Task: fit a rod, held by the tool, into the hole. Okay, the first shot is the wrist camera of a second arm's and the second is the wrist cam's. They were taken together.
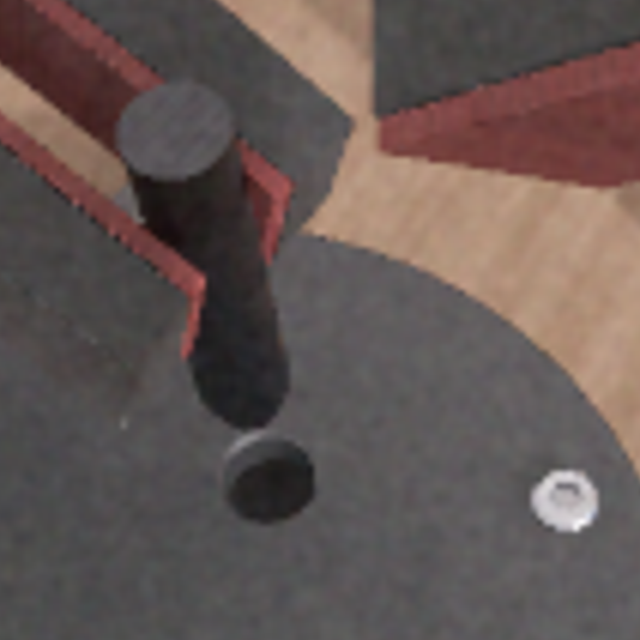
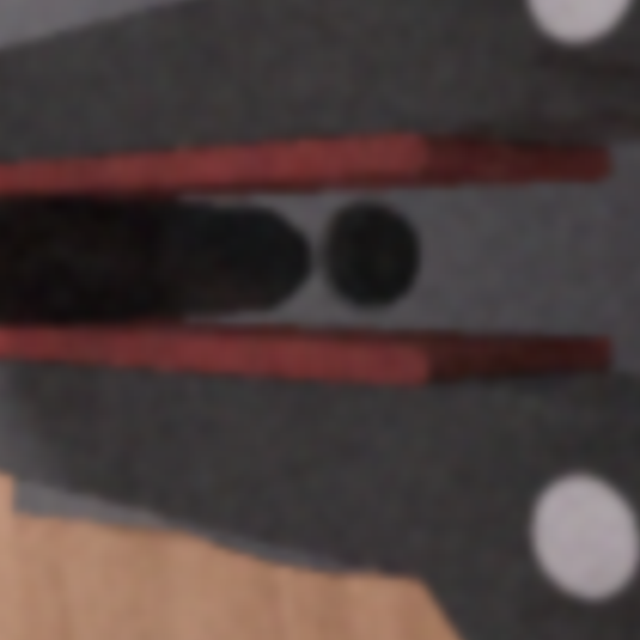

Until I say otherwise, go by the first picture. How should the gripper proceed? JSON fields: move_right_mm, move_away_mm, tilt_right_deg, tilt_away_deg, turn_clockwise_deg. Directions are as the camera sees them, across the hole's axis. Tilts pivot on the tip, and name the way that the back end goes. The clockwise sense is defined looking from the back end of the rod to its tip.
{"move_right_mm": 0.2, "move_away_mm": 0.2, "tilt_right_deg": 1, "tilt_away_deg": 1, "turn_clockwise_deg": 0}
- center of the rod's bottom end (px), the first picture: (250, 404)
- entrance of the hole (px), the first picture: (268, 476)
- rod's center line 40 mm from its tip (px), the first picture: (178, 146)
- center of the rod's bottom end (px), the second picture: (284, 259)
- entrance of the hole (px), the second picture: (370, 256)
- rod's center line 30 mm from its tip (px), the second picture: (51, 260)
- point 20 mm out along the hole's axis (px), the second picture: (250, 265)
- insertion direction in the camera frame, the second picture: [0.59, -0.02, 0.81]
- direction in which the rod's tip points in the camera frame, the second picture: [0.59, 0.01, 0.81]
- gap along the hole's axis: 14.7 mm
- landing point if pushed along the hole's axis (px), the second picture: (369, 253)
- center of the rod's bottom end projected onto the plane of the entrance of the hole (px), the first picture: (267, 478)
